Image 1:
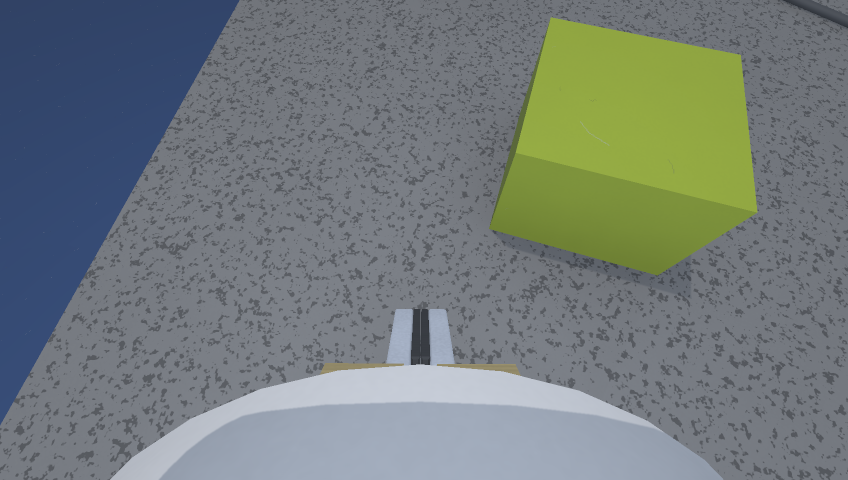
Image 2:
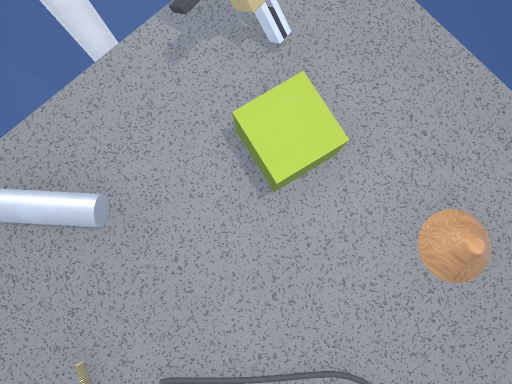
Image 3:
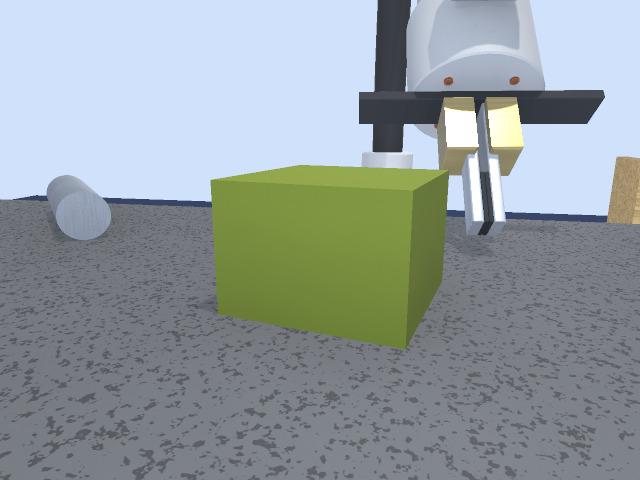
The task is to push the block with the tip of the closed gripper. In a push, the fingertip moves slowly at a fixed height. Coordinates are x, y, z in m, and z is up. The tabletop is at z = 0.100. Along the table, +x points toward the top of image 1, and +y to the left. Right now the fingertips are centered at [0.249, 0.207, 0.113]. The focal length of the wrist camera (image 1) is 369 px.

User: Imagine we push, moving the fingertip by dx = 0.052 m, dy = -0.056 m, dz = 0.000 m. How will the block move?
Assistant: It slides along with almost no turn.
